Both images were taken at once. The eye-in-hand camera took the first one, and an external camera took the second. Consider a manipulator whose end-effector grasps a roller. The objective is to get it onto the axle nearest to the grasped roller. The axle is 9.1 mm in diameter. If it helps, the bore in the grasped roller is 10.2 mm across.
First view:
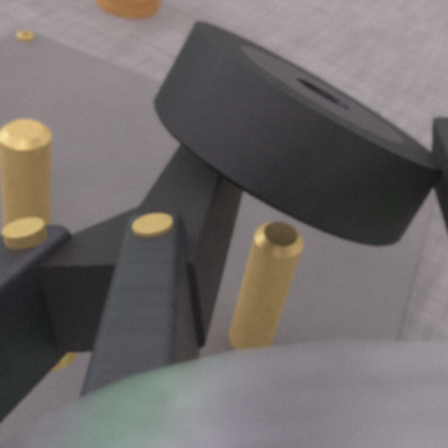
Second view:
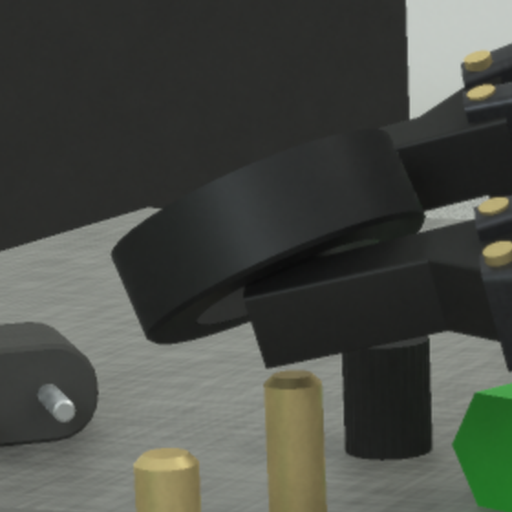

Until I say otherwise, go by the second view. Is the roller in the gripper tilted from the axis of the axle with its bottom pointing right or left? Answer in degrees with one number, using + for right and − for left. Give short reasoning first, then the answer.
Bottom at (288, 282)
10 mm back along its center line: (262, 224)
If it were straight, that would be at (285, 218)
The difference has a component of 23.5 px left
At about 6.52 px/mm, that's 23.5 / 6.52 = 3.6 mm
Its tail end leans asin(3.6 / 10) = 21° that way, so its bottom points right
So: 21
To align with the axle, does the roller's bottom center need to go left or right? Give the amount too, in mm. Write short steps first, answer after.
Bottom at (288, 282), axle at (292, 374)
Gap along the axis ≈ 15.1 mm
Pushed straight on, it lands at (291, 378)
Its miss has a component of 0.7 px left
Scale that way ≈ 6.45 px/mm
Offset = 0.7 / 6.45 = 0.1 mm
So: Right, 0.1 mm
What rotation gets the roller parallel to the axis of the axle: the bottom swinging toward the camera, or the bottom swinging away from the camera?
Away
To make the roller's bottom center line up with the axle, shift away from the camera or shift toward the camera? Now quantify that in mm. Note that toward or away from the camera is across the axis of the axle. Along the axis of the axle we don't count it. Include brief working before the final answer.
The second view: bottom at (288, 282), axle at (292, 374)
The first view: bottom at (279, 168), axle at (280, 233)
Let g be the gap along the axis, d the offset away from the second view's camera, and s the offset to the right in the second view
s ≈ -0.1 mm
In the second view it looks 14.1 mm out along the axis: 0.98 g + 0.21 d = 14.1
In the first view it looks -3.3 mm across the axis (right is positive): 0.98 d + 0.19 s = -3.3
Solving: g = 15.1 mm, d = -3.3 mm
So: Away, 3.3 mm
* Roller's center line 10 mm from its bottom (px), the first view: (309, 117)
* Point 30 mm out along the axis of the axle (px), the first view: (319, 99)
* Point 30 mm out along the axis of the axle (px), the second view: (284, 183)
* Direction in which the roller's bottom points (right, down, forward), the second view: [0.39, 0.91, -0.13]
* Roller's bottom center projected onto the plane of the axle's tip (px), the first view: (263, 230)
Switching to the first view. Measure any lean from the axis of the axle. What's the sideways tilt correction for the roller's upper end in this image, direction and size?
Left, 14°
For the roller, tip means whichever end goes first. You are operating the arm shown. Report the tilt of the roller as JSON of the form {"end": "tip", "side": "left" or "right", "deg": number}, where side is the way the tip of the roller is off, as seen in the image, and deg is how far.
{"end": "tip", "side": "left", "deg": 14}
